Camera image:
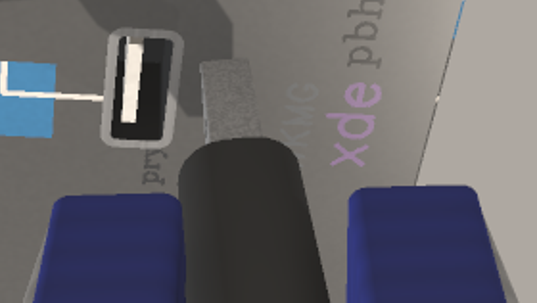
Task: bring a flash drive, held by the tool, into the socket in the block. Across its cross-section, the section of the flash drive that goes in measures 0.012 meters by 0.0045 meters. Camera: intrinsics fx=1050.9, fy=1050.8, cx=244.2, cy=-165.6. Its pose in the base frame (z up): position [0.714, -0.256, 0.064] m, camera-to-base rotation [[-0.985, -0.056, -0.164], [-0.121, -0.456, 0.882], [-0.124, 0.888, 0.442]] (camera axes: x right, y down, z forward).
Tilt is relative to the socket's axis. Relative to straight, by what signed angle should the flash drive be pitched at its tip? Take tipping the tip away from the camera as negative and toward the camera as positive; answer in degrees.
+4°

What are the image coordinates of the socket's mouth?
(141, 90)

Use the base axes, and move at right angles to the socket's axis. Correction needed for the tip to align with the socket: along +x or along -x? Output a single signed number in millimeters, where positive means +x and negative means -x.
8

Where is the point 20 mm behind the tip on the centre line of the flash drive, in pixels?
(250, 274)

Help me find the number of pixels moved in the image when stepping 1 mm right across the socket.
10.4

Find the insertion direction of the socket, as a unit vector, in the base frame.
[-0.06, 1.00, 0.00]

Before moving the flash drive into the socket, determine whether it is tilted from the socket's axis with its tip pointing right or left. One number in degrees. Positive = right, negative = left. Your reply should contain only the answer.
-2

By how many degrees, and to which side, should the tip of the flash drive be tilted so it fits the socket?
2° to the right

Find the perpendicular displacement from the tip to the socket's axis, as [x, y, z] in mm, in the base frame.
[8.1, 0.5, 0.5]

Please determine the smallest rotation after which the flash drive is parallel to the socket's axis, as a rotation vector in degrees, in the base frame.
[-4, 0, 2]

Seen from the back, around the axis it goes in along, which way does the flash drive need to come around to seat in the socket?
Clockwise

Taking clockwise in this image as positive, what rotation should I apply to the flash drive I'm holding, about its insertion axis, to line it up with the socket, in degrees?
+9°

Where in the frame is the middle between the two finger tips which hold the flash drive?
(267, 289)

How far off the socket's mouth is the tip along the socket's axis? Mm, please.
3 mm

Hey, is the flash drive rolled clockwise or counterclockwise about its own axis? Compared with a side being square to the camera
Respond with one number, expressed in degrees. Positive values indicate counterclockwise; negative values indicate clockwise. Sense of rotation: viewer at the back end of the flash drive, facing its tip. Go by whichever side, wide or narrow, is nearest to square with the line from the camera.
-4

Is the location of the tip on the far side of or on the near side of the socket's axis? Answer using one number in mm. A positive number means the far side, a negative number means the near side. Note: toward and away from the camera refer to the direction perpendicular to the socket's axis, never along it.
0

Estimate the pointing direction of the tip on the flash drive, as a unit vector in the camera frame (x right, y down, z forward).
[-0.11, -0.39, 0.91]

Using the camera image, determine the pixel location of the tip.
(227, 110)

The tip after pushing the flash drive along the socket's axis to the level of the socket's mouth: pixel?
(225, 90)

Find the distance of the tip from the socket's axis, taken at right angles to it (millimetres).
8 mm
